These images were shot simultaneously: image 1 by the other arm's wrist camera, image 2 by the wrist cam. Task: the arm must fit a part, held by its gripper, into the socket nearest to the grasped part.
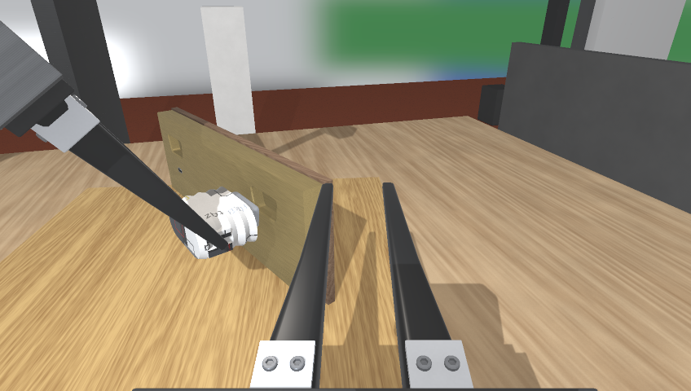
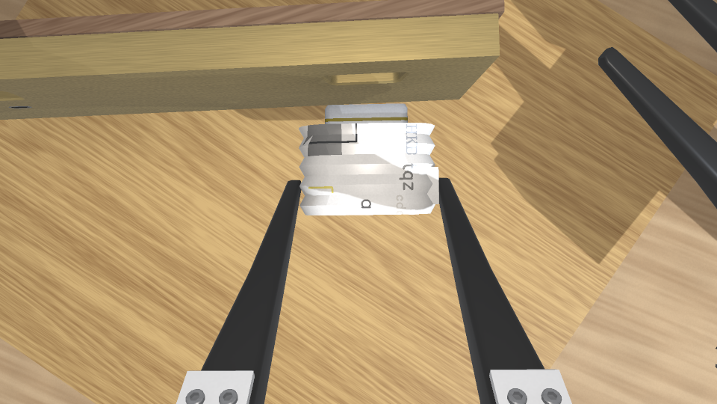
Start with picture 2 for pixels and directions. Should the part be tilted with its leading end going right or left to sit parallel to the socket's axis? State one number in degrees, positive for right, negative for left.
-1

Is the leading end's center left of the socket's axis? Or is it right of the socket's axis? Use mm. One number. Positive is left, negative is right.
0.0

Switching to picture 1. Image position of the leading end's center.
(248, 209)

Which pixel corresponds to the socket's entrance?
(263, 204)

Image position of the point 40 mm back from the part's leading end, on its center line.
(191, 227)

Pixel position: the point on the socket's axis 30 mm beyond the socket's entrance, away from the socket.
(224, 217)

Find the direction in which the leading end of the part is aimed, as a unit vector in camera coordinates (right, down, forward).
[0.77, -0.26, 0.58]

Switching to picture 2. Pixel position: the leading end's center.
(366, 107)

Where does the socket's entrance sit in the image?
(365, 79)

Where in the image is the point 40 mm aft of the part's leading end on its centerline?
(367, 201)

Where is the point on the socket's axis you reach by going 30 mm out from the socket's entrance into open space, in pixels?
(367, 149)

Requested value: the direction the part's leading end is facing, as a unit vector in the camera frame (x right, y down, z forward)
[-0.01, -1.00, 0.01]

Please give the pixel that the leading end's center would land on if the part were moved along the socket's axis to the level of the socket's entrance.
(365, 79)

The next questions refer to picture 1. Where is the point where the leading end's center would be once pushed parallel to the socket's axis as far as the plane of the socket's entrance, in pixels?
(263, 204)
